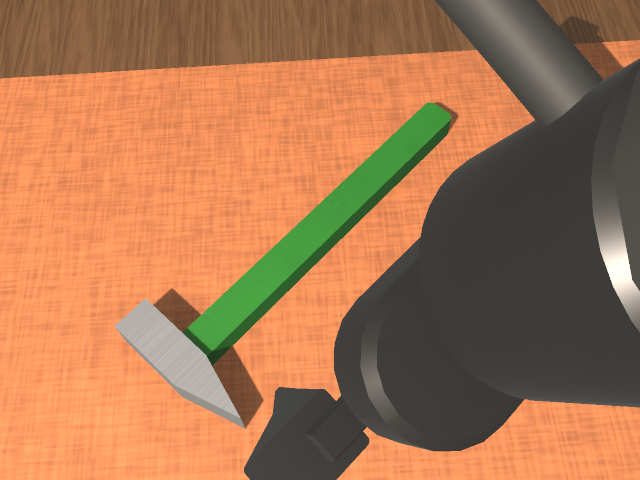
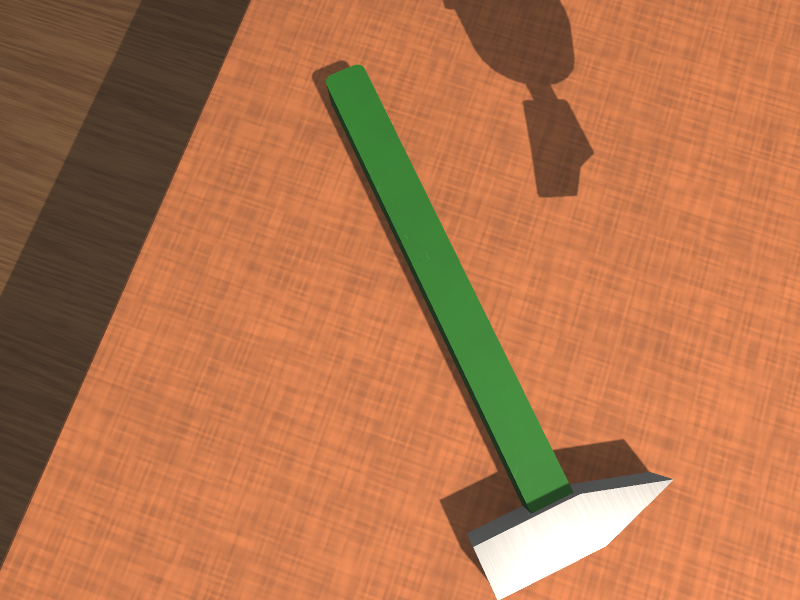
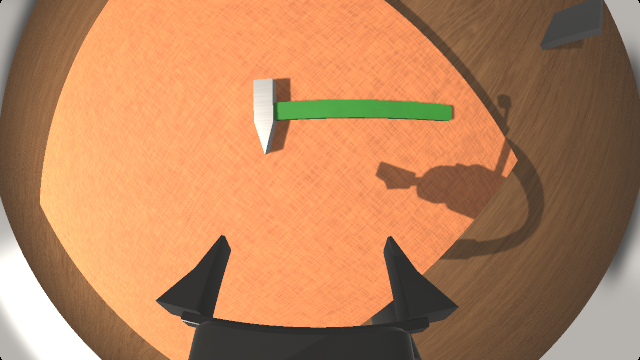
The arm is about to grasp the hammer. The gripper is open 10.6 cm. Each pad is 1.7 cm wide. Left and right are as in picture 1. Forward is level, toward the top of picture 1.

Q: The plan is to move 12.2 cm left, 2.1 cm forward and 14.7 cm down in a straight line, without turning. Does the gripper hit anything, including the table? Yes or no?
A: Yes
